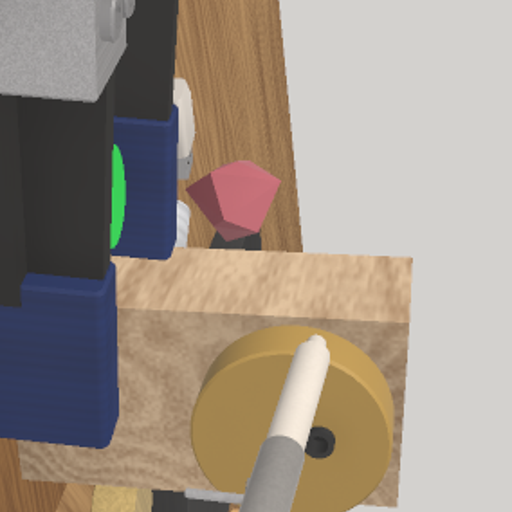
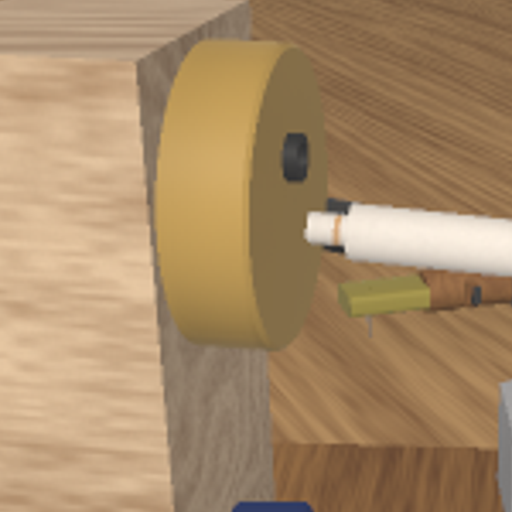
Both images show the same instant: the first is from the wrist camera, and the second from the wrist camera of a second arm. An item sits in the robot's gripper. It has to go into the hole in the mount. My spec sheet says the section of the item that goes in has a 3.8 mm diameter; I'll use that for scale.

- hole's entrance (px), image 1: (318, 445)
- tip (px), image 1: (316, 342)
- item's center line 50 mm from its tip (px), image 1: (266, 504)
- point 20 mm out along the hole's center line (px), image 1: (309, 499)
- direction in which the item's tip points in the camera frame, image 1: [0.22, -0.55, 0.81]
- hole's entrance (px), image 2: (302, 158)
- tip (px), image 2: (308, 227)
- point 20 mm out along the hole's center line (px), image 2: (443, 166)
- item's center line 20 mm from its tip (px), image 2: (473, 244)
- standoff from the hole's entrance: 8.2 mm
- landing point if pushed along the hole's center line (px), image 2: (243, 223)
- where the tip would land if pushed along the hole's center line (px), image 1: (320, 323)

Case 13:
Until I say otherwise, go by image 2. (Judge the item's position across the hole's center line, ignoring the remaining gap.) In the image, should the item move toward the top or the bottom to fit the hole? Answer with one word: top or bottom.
top

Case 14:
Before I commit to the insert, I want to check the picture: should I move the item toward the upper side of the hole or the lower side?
Move it toward the upper side in the picture.

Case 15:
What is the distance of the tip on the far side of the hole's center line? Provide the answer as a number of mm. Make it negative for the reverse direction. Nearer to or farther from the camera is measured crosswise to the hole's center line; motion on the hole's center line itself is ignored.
-27.5

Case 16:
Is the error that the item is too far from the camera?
No

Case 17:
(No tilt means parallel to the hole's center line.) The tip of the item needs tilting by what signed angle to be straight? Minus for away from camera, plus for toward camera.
-5°
